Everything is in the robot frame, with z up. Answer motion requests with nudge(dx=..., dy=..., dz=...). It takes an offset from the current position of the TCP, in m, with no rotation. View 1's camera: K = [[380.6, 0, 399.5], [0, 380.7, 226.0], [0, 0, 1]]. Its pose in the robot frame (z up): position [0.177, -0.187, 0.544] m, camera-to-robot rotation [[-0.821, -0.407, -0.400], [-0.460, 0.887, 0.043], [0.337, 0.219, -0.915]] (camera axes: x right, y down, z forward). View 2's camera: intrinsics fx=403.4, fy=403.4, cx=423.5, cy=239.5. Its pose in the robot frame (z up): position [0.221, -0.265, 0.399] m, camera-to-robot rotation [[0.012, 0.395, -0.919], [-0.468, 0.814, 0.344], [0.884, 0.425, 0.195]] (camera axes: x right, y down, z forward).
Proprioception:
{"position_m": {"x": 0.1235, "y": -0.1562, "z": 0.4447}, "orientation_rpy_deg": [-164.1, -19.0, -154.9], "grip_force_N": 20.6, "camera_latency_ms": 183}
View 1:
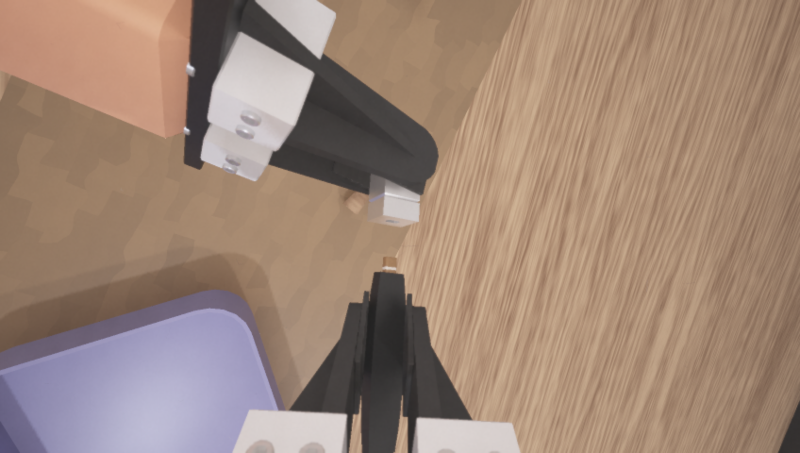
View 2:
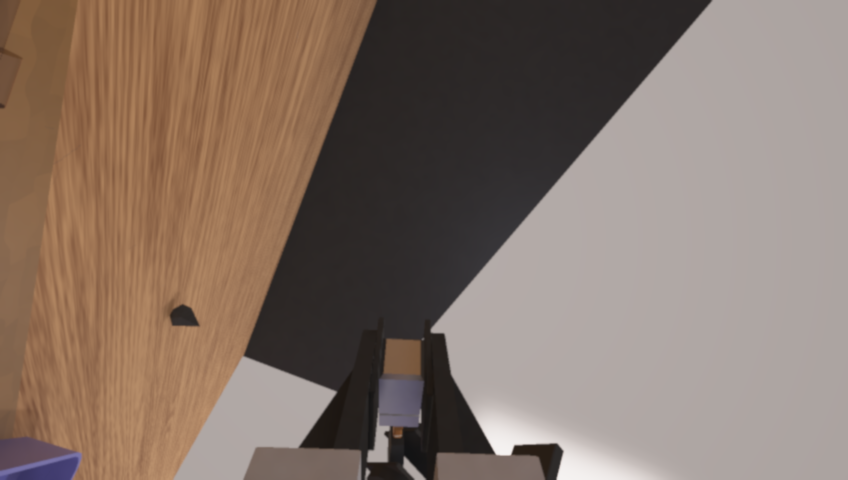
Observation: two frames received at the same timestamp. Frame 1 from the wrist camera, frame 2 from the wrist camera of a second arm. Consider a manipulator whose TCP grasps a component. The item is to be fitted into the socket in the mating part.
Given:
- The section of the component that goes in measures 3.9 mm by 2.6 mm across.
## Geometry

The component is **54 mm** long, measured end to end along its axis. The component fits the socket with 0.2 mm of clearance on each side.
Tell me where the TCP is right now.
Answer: {"x": 0.1235, "y": -0.1562, "z": 0.4447}
